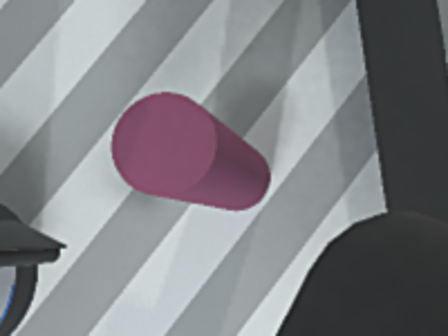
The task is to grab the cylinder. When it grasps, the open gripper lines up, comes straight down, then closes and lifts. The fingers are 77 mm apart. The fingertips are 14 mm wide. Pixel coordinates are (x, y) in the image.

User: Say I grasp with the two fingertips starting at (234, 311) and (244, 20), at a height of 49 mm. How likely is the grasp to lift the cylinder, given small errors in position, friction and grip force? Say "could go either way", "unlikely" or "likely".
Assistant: could go either way
